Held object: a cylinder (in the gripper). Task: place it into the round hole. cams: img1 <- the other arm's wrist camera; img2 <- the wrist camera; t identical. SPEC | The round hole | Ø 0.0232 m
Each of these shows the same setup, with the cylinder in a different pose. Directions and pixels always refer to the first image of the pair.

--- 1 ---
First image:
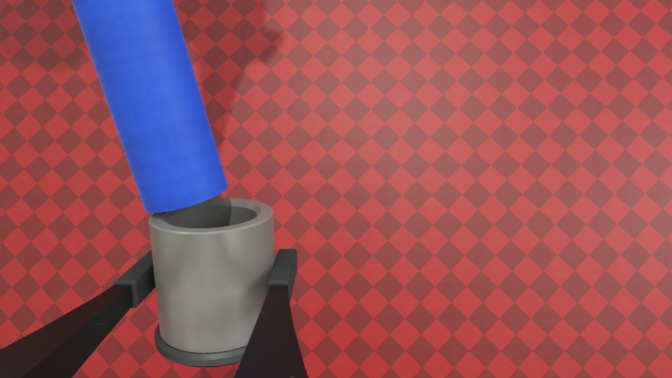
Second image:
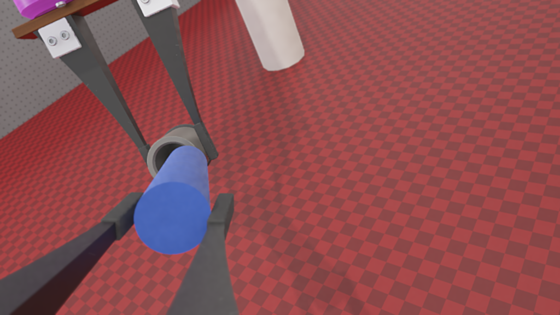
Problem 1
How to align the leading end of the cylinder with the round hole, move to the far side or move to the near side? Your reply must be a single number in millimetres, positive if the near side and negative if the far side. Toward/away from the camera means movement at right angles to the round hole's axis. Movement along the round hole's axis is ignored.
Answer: 5.6
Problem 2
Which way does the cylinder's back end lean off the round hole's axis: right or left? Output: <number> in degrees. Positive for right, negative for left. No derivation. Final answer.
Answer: -13
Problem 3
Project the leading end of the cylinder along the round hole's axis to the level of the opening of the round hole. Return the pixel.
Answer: (188, 209)
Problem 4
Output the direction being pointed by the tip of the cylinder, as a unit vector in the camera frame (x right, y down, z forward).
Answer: [0.22, 0.94, 0.27]

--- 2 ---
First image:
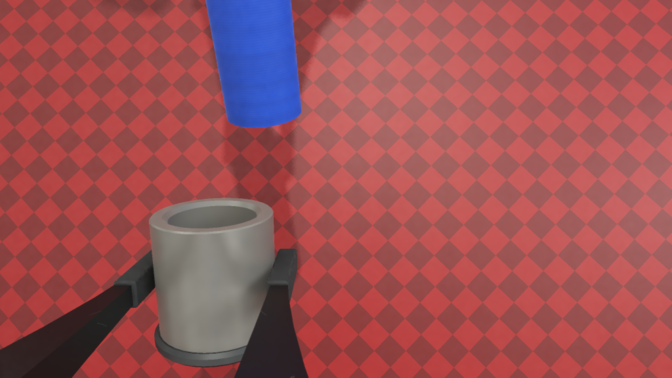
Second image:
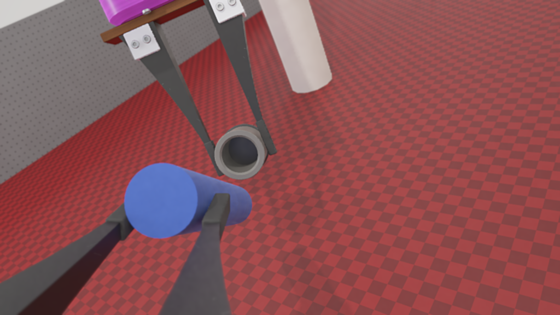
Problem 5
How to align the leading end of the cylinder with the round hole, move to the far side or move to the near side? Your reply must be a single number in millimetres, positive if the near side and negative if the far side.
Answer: 20.4
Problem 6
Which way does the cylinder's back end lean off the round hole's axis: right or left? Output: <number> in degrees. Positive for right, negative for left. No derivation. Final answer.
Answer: -6
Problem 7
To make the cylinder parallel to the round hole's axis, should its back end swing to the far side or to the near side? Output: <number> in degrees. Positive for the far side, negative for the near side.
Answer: 15
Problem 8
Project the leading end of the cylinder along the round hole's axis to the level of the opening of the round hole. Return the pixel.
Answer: (267, 191)
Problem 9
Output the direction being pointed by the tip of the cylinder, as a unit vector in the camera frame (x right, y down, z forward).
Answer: [0.05, 0.86, 0.50]

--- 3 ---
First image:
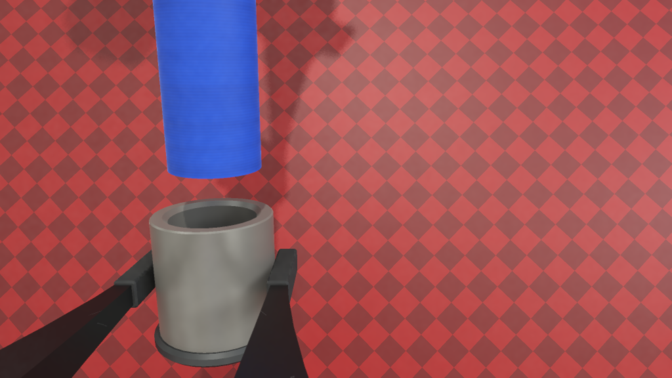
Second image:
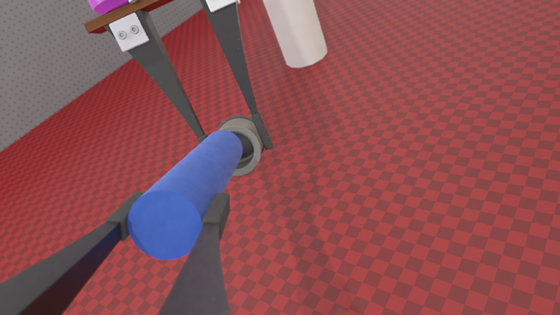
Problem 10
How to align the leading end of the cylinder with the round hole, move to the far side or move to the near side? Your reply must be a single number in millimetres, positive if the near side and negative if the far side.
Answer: -6.8
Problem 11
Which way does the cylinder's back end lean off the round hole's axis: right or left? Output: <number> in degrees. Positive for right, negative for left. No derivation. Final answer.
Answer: 0
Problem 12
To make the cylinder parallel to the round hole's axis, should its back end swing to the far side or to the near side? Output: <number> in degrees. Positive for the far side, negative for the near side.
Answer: 2
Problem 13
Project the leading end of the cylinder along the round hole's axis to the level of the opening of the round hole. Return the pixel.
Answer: (218, 220)
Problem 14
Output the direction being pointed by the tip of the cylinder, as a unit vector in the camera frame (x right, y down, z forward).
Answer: [-0.01, 0.96, 0.26]

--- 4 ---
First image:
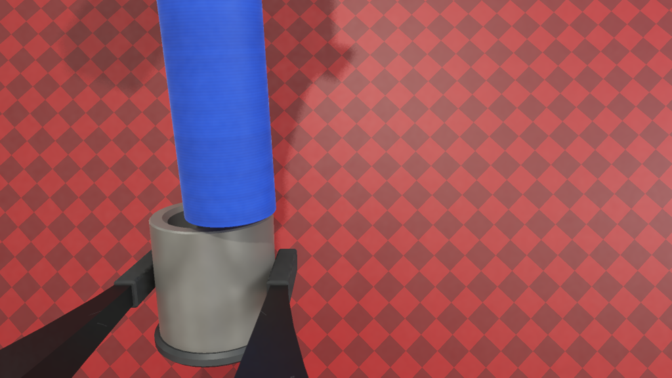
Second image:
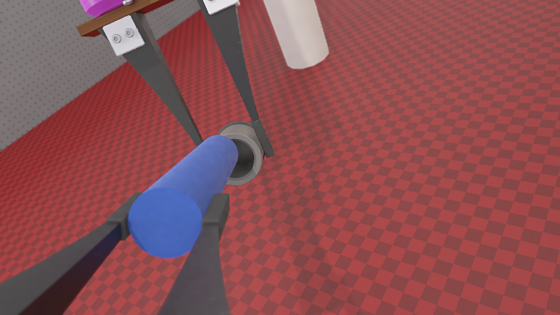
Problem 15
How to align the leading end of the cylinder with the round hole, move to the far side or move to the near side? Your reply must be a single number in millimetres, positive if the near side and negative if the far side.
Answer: -8.6
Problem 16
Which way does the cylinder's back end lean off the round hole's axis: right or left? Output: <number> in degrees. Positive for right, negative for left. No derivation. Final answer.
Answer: -2
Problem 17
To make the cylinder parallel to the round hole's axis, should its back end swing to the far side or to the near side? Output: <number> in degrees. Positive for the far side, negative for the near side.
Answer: 2
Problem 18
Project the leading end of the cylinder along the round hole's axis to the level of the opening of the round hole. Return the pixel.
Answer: (231, 221)
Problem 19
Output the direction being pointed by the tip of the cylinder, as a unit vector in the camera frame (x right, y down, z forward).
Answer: [0.03, 0.96, 0.29]

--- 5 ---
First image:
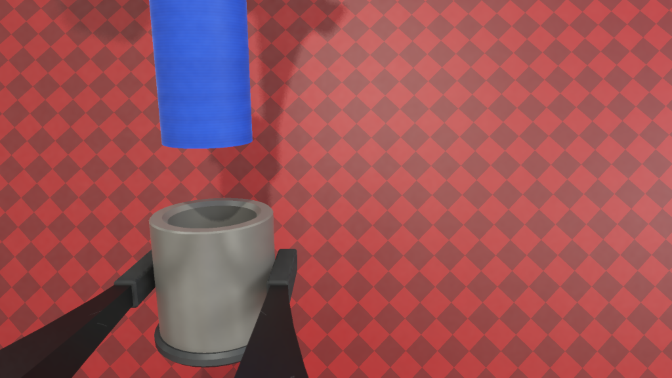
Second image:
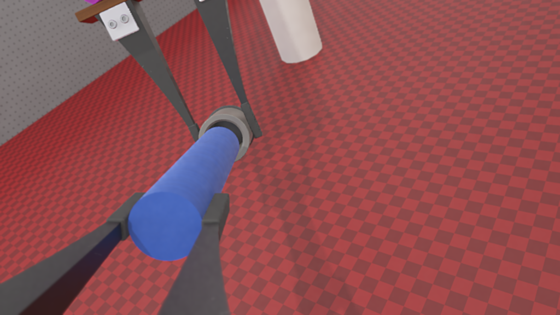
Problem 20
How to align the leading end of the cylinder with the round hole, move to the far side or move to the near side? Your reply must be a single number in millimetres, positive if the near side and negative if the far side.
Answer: 0.0
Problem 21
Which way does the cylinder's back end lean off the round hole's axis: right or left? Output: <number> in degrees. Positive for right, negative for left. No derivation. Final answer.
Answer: 0
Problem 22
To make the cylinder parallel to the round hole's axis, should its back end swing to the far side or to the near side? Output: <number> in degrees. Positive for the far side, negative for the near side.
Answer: 0
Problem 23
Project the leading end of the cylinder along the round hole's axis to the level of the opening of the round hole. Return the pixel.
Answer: (212, 213)
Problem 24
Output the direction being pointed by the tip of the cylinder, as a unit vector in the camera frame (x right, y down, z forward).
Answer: [0.00, 0.97, 0.24]
